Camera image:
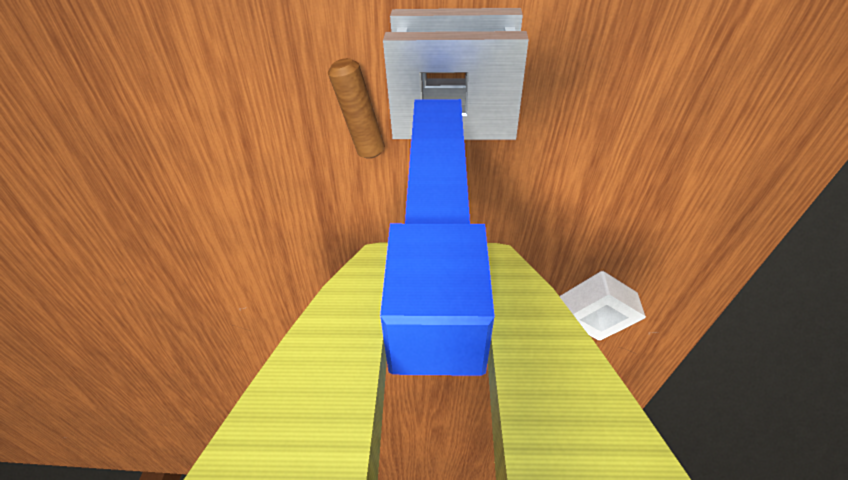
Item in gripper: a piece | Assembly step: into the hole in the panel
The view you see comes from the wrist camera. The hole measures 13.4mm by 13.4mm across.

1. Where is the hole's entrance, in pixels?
[443, 94]
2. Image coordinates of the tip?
[437, 119]
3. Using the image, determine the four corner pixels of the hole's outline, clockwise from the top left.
[420, 73], [466, 73], [465, 114], [422, 114]
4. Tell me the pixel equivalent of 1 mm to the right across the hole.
3.3
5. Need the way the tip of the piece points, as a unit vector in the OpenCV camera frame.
[0.02, -0.70, 0.71]
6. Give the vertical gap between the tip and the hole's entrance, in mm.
10.6
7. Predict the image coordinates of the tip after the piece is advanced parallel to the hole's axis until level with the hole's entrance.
[439, 101]
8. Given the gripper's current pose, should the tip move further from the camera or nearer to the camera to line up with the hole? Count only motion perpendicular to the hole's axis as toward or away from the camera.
Nearer
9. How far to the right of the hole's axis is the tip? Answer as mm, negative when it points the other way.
-1.3
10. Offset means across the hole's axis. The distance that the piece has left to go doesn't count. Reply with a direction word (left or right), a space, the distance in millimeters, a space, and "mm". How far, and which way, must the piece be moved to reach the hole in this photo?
right 1.3 mm
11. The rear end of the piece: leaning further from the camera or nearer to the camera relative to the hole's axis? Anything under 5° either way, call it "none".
none
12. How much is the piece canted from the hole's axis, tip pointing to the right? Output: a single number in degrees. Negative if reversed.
-2
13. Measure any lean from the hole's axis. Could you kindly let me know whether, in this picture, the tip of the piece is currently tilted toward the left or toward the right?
The tip is tilted toward the left.
